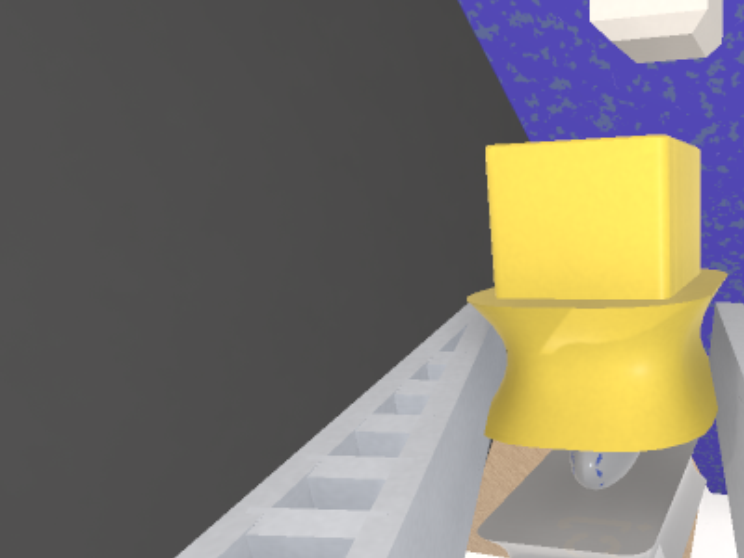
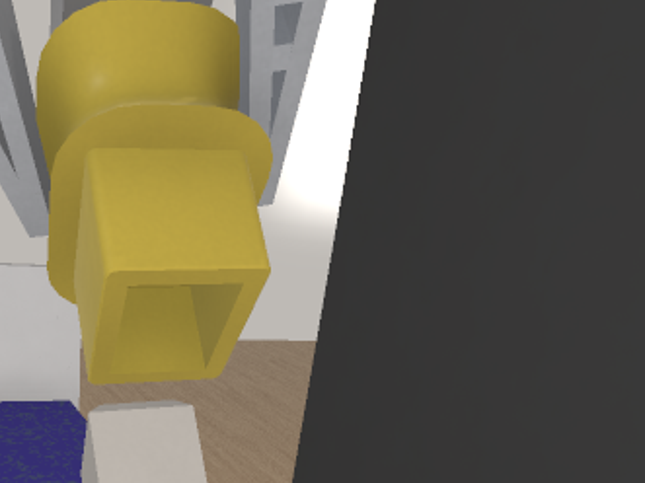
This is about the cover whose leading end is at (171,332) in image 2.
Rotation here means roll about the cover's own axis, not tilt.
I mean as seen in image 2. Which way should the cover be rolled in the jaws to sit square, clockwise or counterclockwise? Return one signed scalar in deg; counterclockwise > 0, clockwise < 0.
15
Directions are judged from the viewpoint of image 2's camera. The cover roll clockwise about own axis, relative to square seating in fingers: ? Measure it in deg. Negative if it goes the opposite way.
15
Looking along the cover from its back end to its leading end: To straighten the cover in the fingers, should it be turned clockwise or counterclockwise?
Clockwise
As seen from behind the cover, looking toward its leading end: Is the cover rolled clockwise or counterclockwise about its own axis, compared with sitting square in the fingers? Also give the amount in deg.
Counterclockwise, 15°
